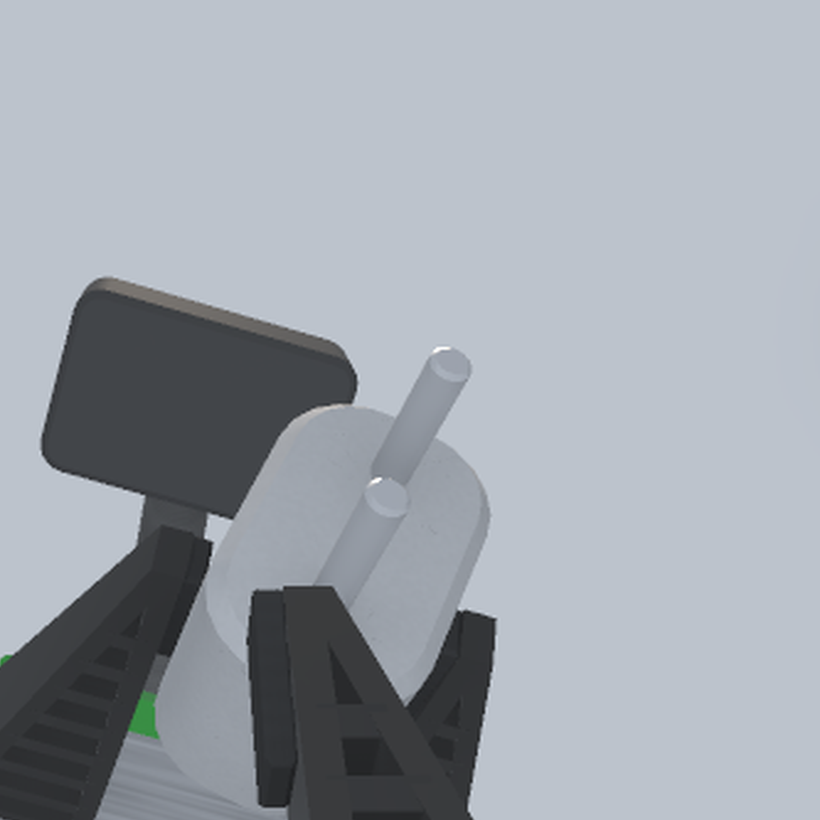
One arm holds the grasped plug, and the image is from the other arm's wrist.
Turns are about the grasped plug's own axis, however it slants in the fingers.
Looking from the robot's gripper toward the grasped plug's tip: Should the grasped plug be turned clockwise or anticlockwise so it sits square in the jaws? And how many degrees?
Clockwise, 13°
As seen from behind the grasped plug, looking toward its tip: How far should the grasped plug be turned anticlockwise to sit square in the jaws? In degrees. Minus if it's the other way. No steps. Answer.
-13
